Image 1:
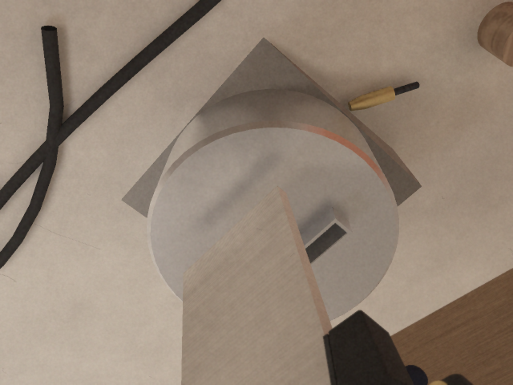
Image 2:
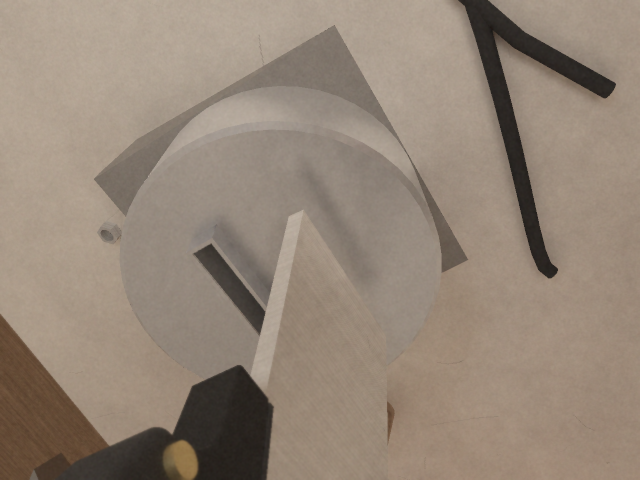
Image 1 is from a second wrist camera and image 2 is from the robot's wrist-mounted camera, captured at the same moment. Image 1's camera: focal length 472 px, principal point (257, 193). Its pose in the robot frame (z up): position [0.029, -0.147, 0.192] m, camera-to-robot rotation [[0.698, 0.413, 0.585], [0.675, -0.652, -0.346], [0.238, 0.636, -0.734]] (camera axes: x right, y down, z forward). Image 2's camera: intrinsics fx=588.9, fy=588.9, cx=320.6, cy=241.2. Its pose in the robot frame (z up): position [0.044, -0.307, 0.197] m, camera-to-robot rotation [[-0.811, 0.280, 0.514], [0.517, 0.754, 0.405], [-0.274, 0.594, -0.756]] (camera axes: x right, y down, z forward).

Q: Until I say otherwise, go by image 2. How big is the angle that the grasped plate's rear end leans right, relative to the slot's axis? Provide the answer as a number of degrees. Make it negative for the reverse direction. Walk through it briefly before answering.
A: Tip at (340, 278)
50 mm back along its center line: (328, 412)
If it were straight, that would be at (347, 396)
The difference has a component of 15.9 px left
At about 4.41 px/mm, that's 15.9 / 4.41 = 3.6 mm
Its rear end leans asin(3.6 / 50) = 4° that way, so its tip points right
Answer: -4
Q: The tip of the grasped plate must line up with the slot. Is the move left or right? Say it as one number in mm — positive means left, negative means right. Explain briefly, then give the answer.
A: Tip at (340, 278), slot at (252, 311)
Gap along the axis ≈ 7.7 mm
Pushed straight in, it lands at (339, 265)
Its miss has a component of 84.1 px right
Scale that way ≈ 3.16 px/mm
Offset = 84.1 / 3.16 = 26.6 mm
Answer: 26.6
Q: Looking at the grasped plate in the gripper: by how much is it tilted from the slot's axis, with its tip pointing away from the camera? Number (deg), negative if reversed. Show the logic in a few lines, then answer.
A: Tip at (340, 278)
50 mm back along its center line: (328, 412)
If it were straight, that would be at (347, 396)
The difference has a component of 18.2 px farther from the camera
At about 3.34 px/mm, that's 18.2 / 3.34 = 5.4 mm
Its rear end leans asin(5.4 / 50) = 6° that way, so its tip points closer to the camera
Answer: -6
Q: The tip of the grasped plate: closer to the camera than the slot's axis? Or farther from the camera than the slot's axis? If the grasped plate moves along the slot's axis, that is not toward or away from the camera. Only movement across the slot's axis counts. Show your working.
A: Image 2: tip at (340, 278), slot at (252, 311)
Image 1: tip at (232, 234), slot at (293, 269)
Let g be the gap along the axis, d the offset away from image 2's camera, and s the offset to the right in image 2
s ≈ 26.6 mm
In image 2 it looks -13.7 mm out along the axis: 0.58 g + 0.81 d - 0.1 s = -13.7
In image 1 it looks -21.3 mm across the axis (right is positive): 1.0 d - 0.08 s = -21.3
Solving: g = 7.7 mm, d = -19.2 mm
Answer: closer
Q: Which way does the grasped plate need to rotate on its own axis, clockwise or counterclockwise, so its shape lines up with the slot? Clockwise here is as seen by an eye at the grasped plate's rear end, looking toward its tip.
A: counterclockwise
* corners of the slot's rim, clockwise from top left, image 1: (244, 302), (335, 223), (346, 233), (256, 310)
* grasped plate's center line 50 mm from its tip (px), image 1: (246, 335)
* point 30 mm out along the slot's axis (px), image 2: (241, 373)
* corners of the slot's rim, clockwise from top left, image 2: (193, 254), (211, 244), (305, 362), (288, 370)
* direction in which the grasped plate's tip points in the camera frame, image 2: [0.08, -0.56, 0.83]
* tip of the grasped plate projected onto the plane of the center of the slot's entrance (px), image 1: (233, 223)
